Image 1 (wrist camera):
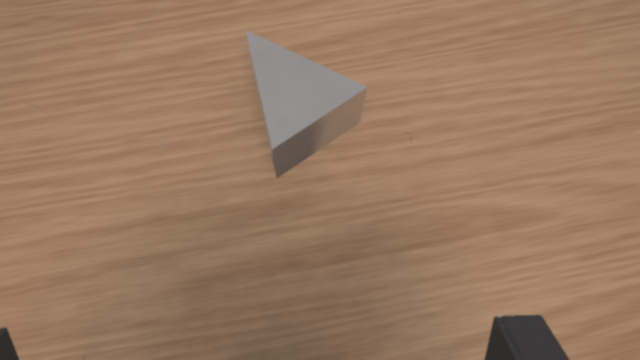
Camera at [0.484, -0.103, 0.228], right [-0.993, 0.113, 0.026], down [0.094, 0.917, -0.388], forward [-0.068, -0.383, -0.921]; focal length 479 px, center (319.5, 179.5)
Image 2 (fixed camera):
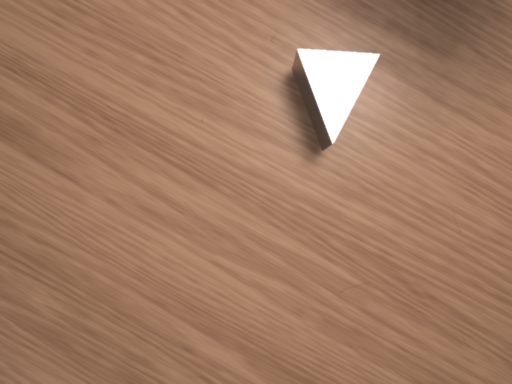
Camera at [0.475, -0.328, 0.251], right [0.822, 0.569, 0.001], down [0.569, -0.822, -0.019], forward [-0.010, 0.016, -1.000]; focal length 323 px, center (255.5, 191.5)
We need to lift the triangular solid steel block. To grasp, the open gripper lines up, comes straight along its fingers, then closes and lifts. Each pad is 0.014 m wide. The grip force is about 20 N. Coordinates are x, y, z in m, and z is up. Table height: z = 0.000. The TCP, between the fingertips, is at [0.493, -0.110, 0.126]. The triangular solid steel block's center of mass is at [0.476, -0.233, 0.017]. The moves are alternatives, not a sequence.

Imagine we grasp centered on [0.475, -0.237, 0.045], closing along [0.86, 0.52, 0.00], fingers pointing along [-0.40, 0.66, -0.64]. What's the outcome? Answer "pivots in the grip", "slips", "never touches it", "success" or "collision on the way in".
never touches it

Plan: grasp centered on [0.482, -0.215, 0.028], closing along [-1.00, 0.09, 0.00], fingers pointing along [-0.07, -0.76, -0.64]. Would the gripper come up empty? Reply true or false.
true

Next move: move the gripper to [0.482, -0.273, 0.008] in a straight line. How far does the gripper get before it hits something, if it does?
About 0.184 m

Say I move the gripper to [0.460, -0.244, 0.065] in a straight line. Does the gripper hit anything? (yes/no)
no
